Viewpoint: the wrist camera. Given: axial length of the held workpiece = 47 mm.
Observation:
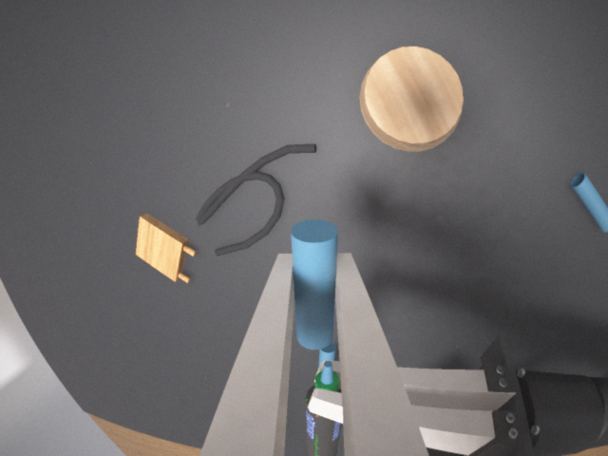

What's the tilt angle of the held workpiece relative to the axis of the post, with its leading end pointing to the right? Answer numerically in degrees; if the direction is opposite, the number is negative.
0.0
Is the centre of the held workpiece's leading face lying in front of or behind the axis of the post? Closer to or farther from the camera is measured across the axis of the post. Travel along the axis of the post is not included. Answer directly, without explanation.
behind
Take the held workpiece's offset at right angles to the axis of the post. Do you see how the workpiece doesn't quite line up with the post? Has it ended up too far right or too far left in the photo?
It's ended up too far left.
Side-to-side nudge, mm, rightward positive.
5.3 mm
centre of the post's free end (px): (328, 364)
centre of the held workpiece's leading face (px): (314, 336)
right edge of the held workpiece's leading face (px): (332, 336)
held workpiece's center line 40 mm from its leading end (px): (314, 250)
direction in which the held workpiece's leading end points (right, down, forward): [0.03, 0.87, 0.49]
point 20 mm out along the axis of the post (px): (329, 331)
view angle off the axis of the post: 35.4 deg
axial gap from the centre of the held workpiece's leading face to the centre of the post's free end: 9.4 mm
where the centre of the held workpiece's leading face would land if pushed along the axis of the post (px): (314, 350)
